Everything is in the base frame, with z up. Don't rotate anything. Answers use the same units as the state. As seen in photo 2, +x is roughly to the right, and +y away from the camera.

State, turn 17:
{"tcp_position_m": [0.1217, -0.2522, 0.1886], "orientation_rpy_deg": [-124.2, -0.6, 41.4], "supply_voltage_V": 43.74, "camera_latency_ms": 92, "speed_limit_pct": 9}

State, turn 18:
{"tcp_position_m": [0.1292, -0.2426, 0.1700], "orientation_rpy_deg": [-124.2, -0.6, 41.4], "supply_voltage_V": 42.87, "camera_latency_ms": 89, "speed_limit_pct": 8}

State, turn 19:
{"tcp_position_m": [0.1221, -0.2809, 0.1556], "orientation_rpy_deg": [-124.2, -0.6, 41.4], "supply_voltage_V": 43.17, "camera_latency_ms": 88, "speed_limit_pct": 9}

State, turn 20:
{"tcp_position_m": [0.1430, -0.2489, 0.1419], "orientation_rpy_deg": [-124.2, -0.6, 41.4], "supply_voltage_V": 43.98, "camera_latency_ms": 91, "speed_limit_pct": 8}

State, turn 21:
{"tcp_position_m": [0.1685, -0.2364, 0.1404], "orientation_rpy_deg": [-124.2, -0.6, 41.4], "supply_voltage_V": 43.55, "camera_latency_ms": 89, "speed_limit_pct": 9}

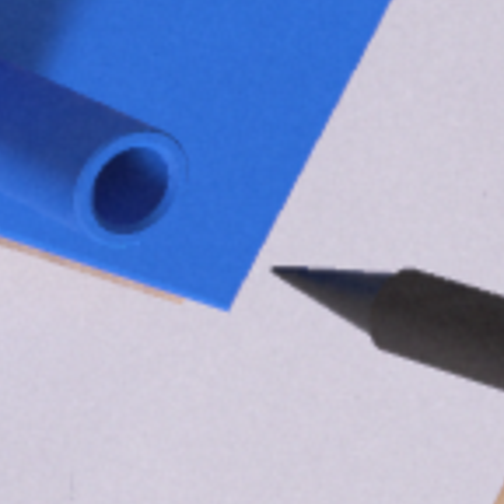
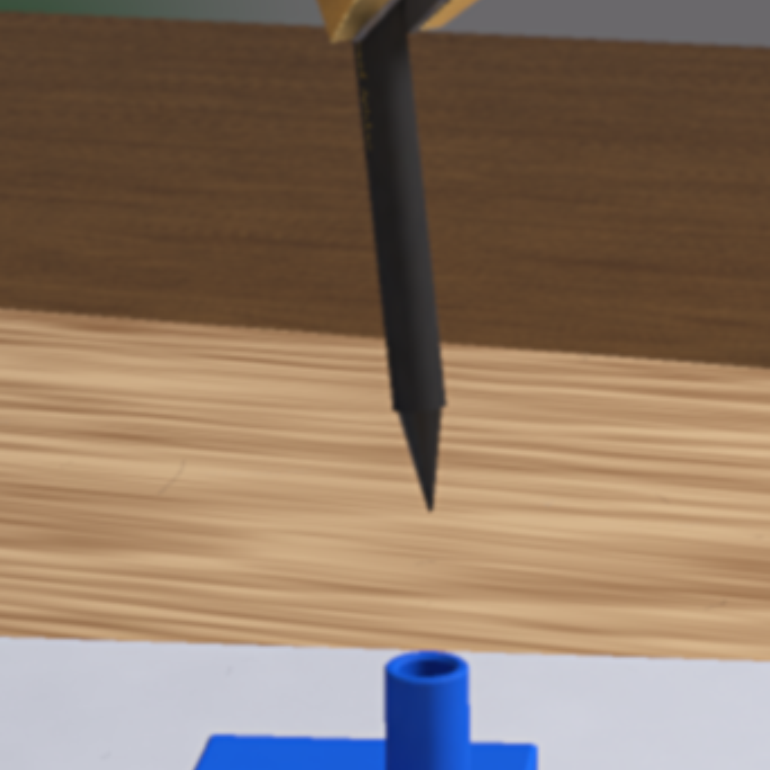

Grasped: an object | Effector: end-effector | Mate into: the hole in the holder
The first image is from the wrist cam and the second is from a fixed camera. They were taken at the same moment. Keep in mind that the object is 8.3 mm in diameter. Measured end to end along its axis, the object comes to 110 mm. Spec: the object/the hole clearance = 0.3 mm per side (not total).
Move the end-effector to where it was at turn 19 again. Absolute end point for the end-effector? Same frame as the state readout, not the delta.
[0.1221, -0.2809, 0.1556]
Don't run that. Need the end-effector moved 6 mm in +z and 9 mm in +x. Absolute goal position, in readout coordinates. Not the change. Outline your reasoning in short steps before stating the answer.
Now at [0.1685, -0.2364, 0.1404]
Move by [0.0090, 0.0000, 0.0060]
x: 0.1685 + 0.0090 = 0.1775
y: -0.2364 + 0.0000 = -0.2364
z: 0.1404 + 0.0060 = 0.1464
Answer: [0.1775, -0.2364, 0.1464]
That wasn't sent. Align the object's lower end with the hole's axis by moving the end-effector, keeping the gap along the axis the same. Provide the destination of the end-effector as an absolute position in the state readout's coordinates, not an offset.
[0.1673, -0.2359, 0.1404]
